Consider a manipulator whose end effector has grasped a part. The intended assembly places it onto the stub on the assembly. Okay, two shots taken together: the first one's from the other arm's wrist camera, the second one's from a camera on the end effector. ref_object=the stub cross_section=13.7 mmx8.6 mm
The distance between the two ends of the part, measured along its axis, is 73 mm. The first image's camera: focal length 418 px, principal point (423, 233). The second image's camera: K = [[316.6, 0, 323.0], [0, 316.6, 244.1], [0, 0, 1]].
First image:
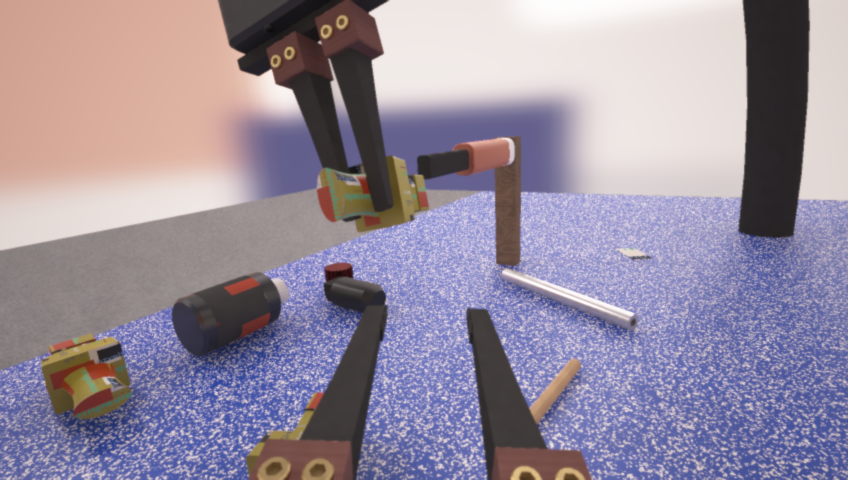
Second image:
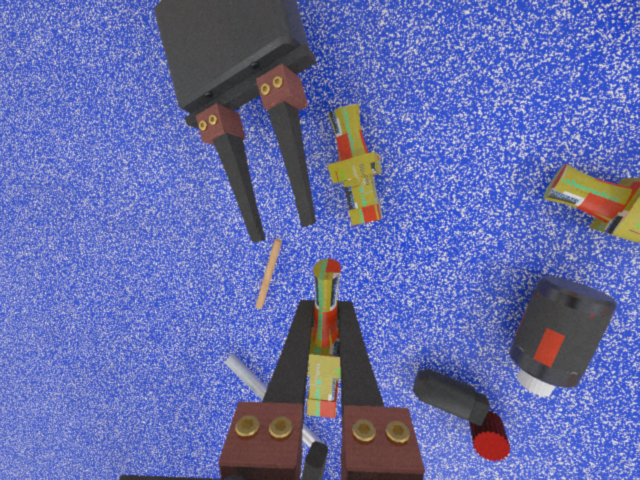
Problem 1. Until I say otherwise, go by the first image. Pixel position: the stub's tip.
(423, 167)
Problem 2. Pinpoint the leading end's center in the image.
(415, 195)
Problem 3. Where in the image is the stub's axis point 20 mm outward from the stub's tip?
(404, 171)
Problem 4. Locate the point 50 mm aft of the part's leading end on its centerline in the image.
(363, 195)
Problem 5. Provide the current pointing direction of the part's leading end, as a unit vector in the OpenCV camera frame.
[0.42, -0.08, 0.90]
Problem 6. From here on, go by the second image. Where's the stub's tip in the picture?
(317, 454)
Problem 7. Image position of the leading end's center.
(323, 400)
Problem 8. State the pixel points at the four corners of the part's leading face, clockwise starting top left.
(312, 384), (338, 387), (335, 418), (306, 415)
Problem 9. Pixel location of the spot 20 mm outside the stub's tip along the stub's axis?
(323, 419)
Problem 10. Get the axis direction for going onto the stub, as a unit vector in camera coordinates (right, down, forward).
[-0.16, 0.96, 0.25]
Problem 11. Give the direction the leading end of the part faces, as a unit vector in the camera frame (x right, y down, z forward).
[-0.02, 0.93, 0.36]
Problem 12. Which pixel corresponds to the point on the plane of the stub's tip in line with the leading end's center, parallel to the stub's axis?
(317, 430)
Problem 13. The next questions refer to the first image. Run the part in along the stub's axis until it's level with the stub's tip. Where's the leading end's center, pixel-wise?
(431, 190)
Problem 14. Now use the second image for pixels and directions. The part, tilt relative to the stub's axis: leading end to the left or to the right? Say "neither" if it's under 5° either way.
right
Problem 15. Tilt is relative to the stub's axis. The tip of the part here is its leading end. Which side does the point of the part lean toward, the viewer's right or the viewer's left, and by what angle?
The viewer's right, 7°
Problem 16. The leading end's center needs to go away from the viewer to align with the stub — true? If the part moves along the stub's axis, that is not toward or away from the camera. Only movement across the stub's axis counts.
no
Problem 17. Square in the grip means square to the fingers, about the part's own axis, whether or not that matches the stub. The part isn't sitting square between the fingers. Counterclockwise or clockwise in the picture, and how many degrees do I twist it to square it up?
Counterclockwise, 5°
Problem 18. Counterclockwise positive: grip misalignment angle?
-5°
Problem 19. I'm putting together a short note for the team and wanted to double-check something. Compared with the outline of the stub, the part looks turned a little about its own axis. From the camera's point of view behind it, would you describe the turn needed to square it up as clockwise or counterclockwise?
Clockwise
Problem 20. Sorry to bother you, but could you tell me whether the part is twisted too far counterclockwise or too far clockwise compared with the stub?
Counterclockwise
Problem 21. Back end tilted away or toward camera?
toward
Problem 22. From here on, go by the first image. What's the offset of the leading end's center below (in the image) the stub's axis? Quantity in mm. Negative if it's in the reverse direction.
13.5
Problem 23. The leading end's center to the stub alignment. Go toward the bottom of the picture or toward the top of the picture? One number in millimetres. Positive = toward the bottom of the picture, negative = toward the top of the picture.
-13.5
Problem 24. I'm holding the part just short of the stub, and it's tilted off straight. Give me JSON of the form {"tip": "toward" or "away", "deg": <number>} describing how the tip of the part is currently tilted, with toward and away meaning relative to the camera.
{"tip": "away", "deg": 7}
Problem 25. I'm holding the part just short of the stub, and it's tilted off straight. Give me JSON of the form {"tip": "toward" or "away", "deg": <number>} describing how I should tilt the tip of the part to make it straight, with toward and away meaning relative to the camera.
{"tip": "toward", "deg": 7}
